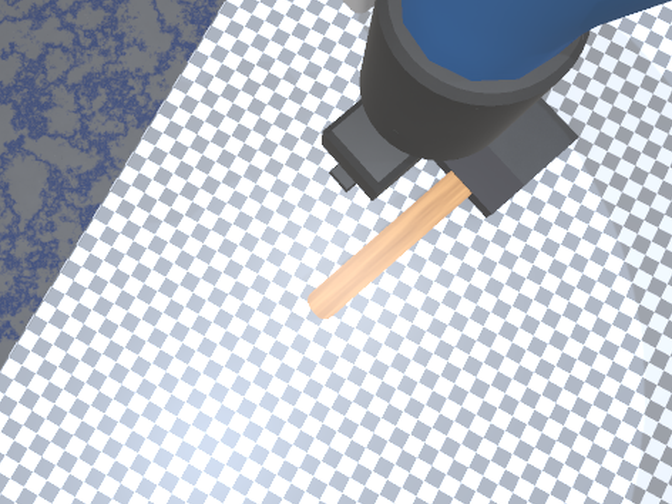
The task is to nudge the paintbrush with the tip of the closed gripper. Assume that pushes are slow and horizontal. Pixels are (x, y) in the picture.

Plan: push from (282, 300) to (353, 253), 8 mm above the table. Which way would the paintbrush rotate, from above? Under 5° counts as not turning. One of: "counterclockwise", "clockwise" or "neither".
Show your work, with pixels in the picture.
In the picture, it goes mostly right.
The center of mass is at (458, 184).
The push's line passes through the center of mass.
Pushing right, through the center of mass, slides it with almost no turn.
Answer: neither
